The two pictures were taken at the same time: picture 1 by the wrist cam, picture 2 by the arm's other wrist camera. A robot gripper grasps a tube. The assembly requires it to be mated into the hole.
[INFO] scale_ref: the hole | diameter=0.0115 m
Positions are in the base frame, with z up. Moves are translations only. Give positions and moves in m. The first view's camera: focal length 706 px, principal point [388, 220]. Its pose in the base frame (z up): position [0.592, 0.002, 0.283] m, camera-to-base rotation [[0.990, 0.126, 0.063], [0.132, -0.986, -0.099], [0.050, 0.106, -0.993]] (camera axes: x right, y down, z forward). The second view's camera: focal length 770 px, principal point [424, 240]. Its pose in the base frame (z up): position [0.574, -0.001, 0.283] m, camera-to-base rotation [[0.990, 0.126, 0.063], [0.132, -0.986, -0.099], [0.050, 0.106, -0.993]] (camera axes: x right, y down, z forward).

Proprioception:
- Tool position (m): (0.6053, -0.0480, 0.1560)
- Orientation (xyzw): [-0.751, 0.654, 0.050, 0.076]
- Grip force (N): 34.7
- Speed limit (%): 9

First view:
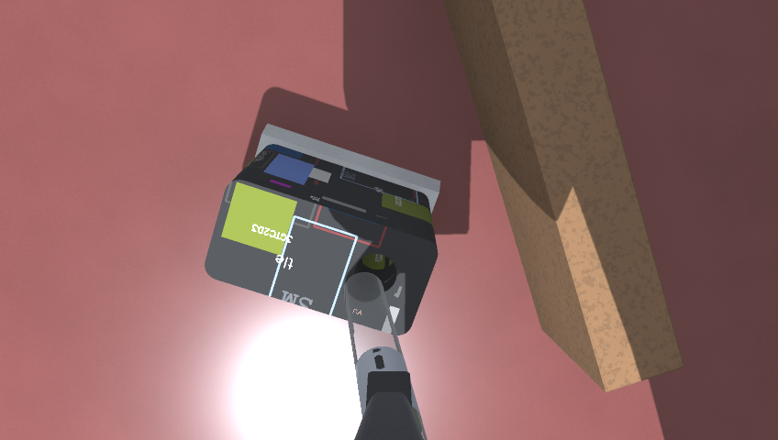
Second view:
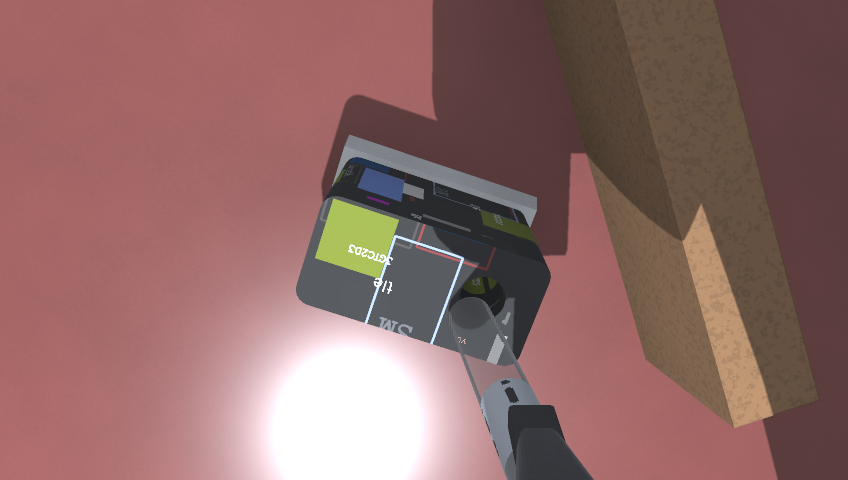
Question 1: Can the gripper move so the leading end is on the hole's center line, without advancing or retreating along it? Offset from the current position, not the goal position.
(0.0028, 0.0039, 0.0008)
